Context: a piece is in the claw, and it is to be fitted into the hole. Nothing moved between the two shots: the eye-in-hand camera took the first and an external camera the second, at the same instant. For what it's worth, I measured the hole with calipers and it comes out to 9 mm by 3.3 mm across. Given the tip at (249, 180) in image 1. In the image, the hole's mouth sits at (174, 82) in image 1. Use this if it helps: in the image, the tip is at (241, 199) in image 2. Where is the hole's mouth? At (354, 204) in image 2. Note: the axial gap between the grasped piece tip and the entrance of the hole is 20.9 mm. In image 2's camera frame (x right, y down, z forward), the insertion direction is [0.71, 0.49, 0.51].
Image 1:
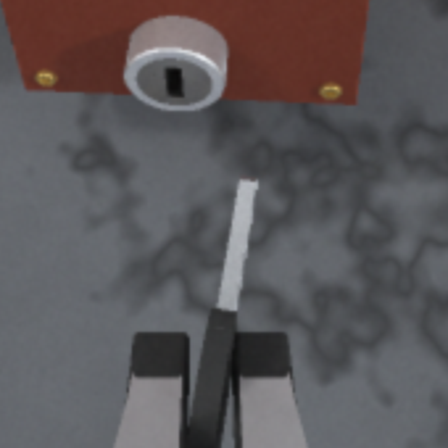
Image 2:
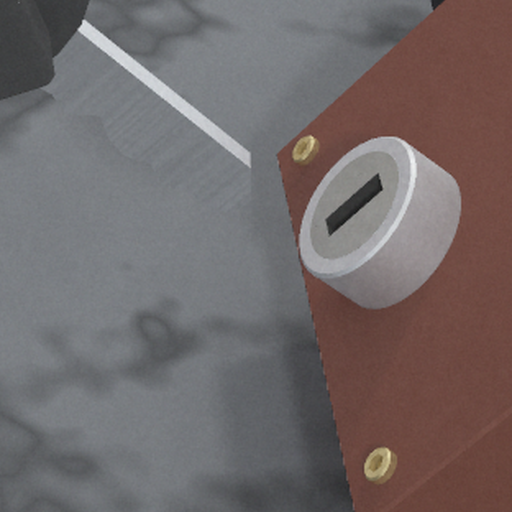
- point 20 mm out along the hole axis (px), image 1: (162, 171)
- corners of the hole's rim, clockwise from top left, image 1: (164, 67), (181, 67), (184, 97), (167, 96)
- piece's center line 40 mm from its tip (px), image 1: (212, 401)
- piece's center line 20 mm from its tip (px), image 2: (103, 90)
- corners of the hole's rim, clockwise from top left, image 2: (325, 219), (378, 172), (383, 189), (329, 236)
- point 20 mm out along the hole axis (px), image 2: (230, 119)
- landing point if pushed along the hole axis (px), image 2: (376, 290)
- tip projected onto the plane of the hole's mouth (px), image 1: (255, 85)

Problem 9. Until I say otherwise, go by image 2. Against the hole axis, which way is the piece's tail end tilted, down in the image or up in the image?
up

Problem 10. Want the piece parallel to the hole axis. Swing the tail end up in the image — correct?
no

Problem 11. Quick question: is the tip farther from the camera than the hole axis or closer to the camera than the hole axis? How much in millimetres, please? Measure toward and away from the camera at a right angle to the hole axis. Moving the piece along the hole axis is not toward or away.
closer, 14 mm

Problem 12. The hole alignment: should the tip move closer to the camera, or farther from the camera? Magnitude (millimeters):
farther, 14 mm

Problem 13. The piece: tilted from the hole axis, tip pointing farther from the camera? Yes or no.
no

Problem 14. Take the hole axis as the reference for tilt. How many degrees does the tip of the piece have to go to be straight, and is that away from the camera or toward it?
3.2°, away from the camera

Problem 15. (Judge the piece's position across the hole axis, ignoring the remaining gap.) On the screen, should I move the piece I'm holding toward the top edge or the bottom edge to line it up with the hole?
top
